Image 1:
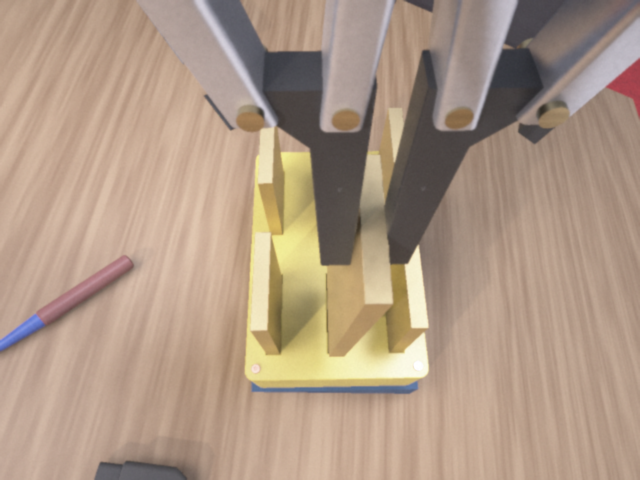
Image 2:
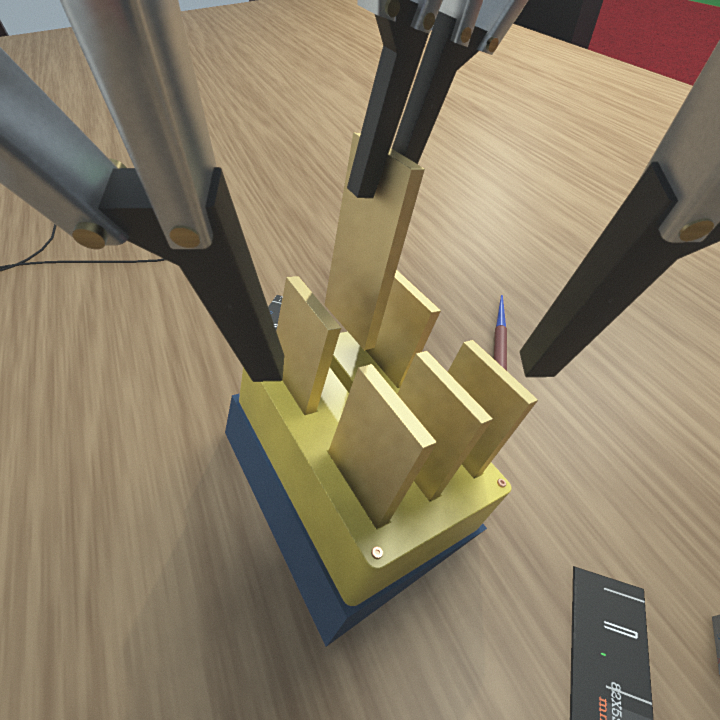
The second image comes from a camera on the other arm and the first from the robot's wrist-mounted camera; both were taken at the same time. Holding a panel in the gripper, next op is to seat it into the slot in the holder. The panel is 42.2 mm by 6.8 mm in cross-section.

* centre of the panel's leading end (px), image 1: (335, 309)
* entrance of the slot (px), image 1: (333, 312)
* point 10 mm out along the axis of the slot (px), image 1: (334, 306)
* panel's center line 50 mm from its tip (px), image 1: (350, 274)
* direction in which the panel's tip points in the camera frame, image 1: [-0.07, 0.39, 0.92]
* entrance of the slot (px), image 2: (340, 373)
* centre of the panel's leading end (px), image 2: (348, 325)
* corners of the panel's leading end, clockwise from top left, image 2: (324, 305), (334, 303), (374, 347), (363, 350)
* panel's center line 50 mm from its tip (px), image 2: (366, 242)
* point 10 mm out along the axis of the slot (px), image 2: (344, 360)
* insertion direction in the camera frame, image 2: [-0.26, 0.75, 0.61]
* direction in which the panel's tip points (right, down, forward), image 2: [-0.19, 0.75, 0.64]
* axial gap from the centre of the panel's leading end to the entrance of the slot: 30.1 mm
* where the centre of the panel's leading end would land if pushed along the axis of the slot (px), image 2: (335, 365)
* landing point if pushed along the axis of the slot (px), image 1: (333, 324)
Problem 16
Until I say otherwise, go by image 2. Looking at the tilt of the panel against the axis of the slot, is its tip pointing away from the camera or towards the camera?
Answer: away
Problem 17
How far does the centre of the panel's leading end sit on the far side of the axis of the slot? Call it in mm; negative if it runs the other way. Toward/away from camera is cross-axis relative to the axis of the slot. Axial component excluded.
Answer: 5.1
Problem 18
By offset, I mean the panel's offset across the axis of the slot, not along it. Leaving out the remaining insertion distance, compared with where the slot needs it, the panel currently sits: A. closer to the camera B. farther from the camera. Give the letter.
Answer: B
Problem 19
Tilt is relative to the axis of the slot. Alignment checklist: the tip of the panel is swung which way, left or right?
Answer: right
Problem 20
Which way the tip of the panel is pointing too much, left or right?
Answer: It points too much to the right.
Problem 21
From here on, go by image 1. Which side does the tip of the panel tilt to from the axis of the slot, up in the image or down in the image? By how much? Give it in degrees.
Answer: up, 1°
